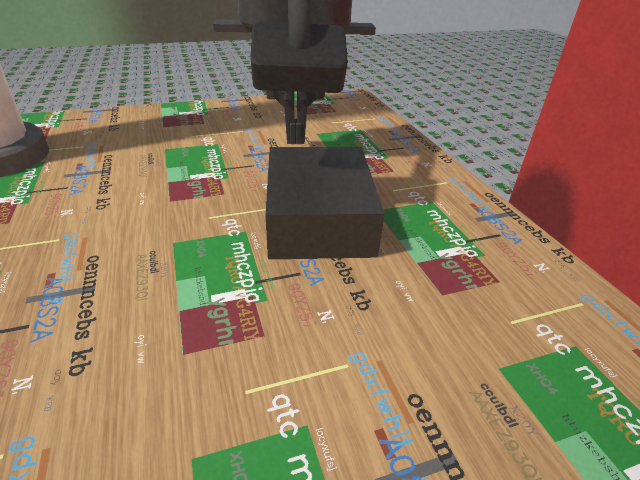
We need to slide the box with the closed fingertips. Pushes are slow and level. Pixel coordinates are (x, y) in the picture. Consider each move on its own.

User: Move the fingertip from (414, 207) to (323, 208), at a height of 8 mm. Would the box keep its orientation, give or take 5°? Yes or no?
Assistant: Yes

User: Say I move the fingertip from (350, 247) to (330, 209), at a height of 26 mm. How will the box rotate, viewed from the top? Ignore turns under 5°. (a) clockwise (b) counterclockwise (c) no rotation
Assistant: c

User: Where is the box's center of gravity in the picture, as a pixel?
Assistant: (319, 197)

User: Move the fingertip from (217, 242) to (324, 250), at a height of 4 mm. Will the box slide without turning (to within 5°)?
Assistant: No.

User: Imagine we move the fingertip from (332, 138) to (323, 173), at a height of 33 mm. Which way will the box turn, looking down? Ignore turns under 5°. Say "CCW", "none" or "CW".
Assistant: none

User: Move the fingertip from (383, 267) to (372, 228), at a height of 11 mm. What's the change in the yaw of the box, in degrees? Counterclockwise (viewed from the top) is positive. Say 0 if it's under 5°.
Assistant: 12
